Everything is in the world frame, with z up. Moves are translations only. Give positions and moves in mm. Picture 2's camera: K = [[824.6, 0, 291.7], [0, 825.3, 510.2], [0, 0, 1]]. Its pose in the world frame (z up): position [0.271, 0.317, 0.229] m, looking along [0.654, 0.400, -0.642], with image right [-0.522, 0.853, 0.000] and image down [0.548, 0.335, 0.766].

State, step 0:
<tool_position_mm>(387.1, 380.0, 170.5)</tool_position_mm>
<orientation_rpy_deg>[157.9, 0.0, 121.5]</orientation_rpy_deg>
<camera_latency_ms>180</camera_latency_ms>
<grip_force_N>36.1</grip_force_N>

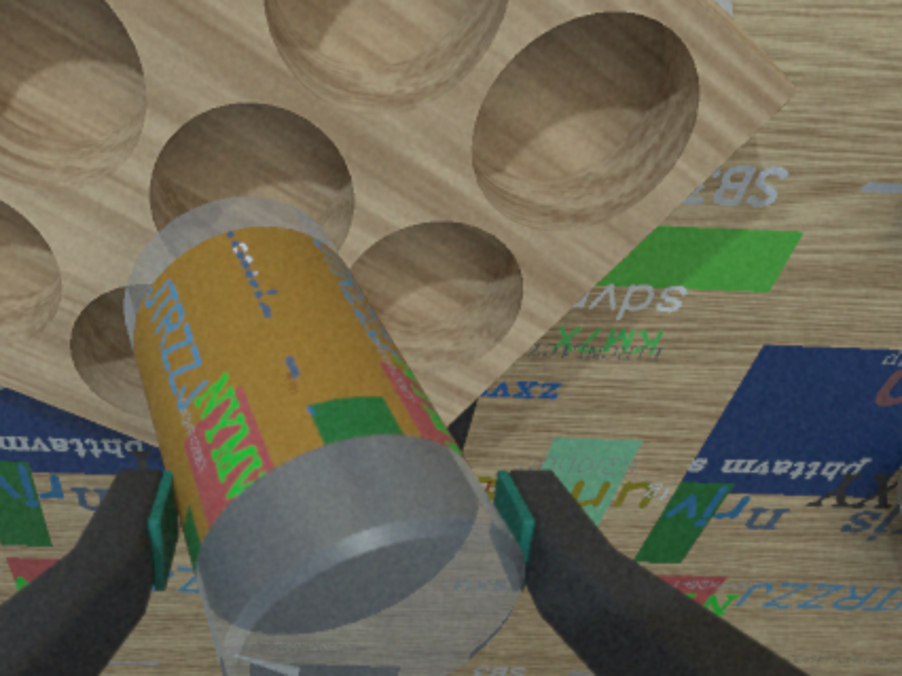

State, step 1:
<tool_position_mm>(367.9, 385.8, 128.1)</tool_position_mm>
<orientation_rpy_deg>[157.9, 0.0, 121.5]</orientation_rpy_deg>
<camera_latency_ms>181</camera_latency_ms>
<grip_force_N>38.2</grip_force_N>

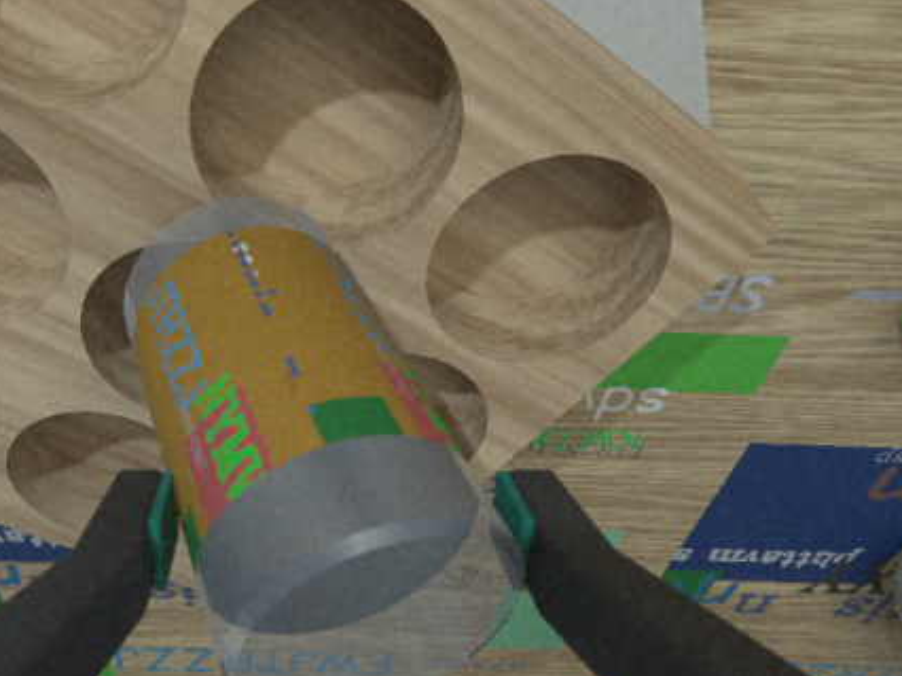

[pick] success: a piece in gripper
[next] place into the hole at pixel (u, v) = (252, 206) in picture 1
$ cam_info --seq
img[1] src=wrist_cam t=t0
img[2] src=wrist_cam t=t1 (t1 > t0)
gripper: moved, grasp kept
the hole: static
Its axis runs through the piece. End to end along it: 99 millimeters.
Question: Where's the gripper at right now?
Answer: (367.9, 385.8, 128.1)
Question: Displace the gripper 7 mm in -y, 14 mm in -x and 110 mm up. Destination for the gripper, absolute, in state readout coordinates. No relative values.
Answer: (353.9, 378.8, 238.1)
